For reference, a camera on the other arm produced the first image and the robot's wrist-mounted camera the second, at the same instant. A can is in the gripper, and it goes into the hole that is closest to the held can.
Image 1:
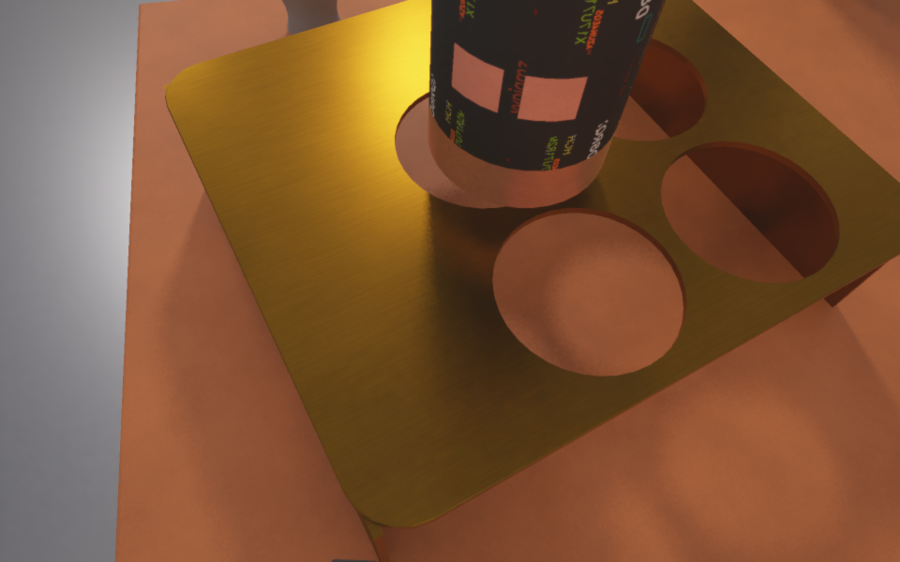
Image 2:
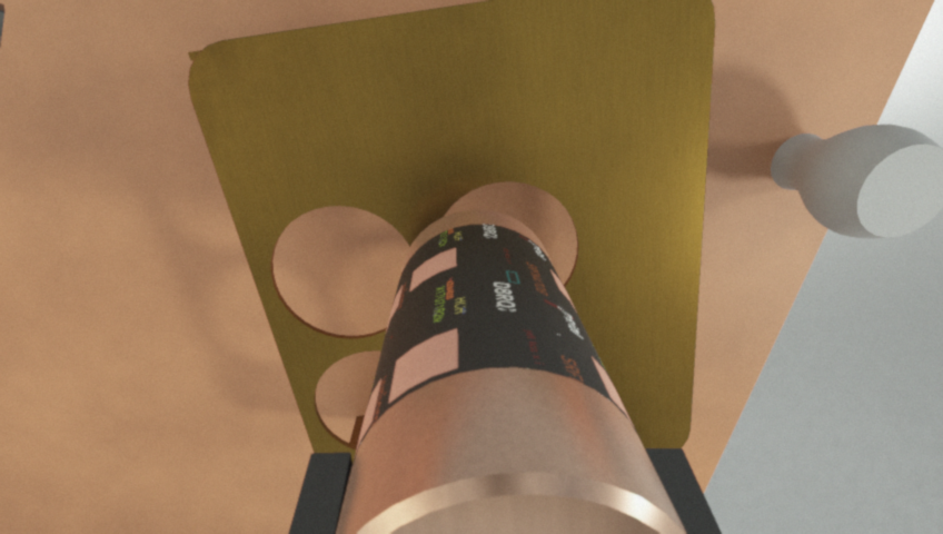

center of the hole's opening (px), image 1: (479, 140)
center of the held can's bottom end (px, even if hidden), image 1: (515, 140)
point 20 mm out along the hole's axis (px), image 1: (484, 100)
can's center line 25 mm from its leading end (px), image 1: (526, 86)
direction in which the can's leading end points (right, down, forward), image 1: [-0.05, 0.51, 0.86]
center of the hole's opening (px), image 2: (506, 254)
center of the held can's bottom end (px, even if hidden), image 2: (476, 280)
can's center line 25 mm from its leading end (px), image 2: (479, 307)
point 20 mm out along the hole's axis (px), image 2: (511, 272)
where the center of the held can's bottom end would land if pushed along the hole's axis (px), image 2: (475, 270)
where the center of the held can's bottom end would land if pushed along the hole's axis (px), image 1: (511, 161)

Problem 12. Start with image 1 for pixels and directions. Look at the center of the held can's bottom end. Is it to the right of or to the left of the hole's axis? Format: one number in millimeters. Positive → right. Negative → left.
13.3

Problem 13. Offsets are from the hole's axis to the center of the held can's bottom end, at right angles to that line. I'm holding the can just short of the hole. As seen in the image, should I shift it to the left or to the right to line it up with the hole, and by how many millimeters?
To the left, 13.3 mm

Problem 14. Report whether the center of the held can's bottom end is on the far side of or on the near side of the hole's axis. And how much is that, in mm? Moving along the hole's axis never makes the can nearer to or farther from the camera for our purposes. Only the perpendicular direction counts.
7.9 mm to the near side

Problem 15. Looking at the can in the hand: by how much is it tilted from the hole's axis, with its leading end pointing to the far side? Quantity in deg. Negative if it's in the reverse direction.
0

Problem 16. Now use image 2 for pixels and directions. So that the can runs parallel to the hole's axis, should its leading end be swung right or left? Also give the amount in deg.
0°

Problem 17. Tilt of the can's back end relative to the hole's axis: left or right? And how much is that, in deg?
0°
